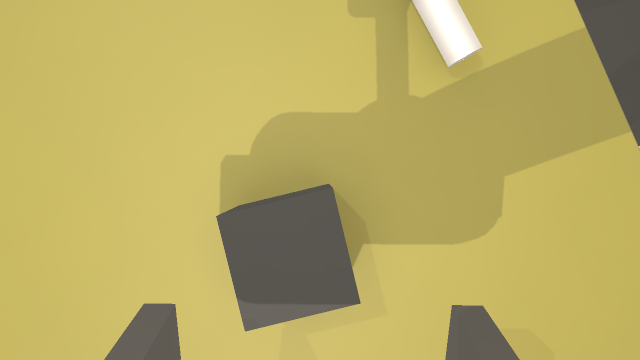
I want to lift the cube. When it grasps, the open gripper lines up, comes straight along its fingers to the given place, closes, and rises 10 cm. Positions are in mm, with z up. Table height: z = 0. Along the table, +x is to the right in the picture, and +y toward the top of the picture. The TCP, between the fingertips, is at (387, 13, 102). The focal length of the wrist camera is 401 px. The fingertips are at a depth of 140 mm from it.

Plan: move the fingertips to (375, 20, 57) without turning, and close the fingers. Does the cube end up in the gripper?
No

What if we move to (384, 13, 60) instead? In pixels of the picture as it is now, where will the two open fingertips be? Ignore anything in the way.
(206, 291) and (410, 292)
